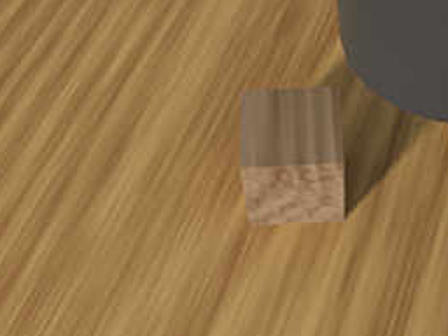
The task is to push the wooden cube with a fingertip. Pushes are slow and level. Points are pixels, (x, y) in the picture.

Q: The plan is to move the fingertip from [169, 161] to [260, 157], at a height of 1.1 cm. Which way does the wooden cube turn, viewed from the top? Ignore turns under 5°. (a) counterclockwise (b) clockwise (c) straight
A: c
